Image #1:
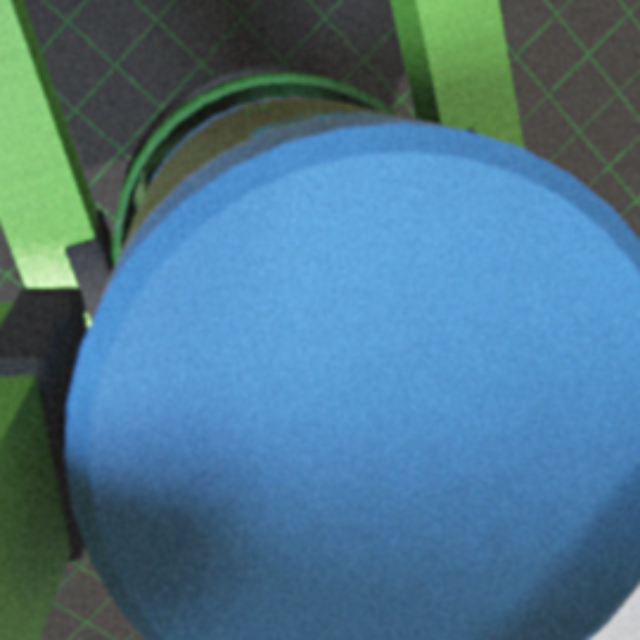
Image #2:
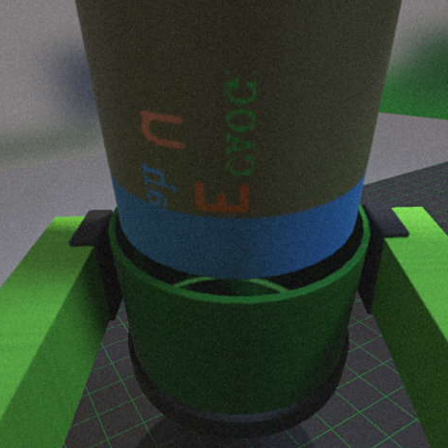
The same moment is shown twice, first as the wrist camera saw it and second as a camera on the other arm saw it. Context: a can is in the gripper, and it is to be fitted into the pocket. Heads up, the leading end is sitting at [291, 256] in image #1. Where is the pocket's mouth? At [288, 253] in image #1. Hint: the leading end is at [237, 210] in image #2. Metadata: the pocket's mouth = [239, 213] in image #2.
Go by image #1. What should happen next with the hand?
It's lined up and straight, so guide it straight in.
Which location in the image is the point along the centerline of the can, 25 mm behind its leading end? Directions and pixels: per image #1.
[306, 284]
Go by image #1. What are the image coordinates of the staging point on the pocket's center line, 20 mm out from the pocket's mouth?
[299, 275]
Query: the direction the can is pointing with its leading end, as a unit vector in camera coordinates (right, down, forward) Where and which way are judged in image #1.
[-0.13, -0.27, 0.95]
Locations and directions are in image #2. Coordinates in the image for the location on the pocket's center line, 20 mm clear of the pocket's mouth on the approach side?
[239, 129]
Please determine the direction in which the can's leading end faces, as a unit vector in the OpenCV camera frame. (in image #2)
[0.00, 0.78, 0.63]
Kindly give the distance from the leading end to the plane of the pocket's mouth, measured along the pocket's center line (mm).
0.4
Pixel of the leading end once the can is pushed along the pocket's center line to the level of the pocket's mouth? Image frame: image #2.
[237, 212]
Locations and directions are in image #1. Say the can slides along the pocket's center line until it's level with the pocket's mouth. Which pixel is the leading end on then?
[291, 256]
